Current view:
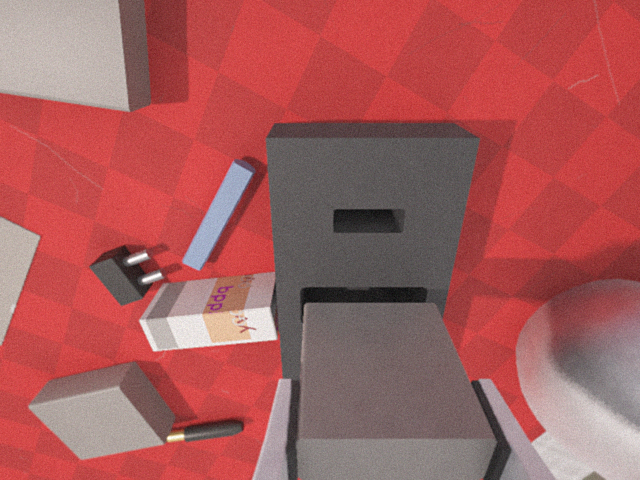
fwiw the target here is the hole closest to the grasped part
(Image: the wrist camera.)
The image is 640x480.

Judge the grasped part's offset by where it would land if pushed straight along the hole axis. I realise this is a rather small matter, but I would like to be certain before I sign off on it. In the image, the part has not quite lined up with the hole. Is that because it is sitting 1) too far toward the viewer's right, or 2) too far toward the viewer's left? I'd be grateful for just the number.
1
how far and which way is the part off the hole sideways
2 mm right
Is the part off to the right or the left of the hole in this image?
The right
